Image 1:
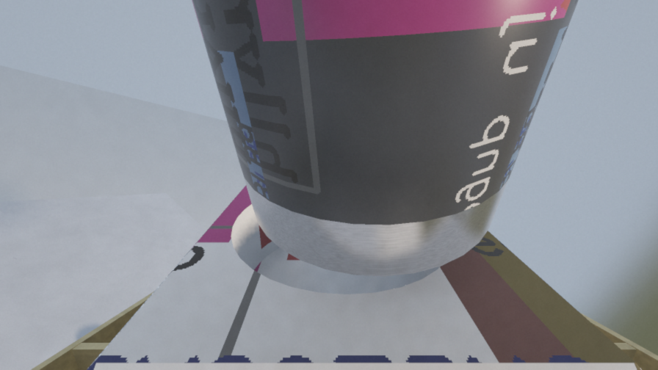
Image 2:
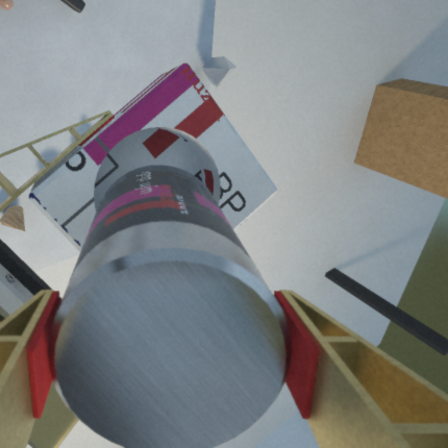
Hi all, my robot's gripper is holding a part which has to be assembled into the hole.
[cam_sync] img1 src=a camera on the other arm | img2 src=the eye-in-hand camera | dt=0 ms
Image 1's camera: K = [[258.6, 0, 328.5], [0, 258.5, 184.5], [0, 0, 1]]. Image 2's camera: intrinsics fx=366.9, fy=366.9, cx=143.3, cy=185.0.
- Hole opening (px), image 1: (340, 217)
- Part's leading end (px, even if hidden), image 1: (365, 187)
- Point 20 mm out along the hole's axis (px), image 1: (341, 155)
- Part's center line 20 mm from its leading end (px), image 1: (367, 110)
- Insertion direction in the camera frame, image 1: [0.00, 0.94, 0.35]
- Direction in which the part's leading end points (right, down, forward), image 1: [0.06, 0.83, 0.56]
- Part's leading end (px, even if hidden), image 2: (157, 223)
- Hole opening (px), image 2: (159, 193)
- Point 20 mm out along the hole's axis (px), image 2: (171, 201)
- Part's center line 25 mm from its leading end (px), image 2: (159, 246)
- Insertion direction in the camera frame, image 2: [-0.22, -0.16, 0.96]
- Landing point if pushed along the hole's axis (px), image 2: (150, 216)
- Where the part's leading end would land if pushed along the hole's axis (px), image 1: (363, 235)
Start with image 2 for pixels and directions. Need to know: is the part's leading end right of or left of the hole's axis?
Left
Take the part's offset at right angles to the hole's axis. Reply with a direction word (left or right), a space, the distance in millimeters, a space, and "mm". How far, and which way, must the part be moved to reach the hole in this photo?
right 4.6 mm
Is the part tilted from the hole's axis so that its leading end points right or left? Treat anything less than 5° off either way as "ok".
Right
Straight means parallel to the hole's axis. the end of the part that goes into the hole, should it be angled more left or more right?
left
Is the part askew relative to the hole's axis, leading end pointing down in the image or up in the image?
Up
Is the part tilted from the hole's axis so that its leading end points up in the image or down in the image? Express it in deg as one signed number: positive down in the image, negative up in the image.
-6
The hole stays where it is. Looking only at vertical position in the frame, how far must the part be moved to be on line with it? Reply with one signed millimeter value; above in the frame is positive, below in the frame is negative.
+11.4 mm
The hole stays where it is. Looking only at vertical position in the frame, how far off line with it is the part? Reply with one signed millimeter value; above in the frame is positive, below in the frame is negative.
-11.4 mm
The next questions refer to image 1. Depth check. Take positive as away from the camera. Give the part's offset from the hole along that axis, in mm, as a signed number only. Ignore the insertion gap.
-10.2
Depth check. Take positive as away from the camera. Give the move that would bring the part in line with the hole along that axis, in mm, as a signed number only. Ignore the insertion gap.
+10.2
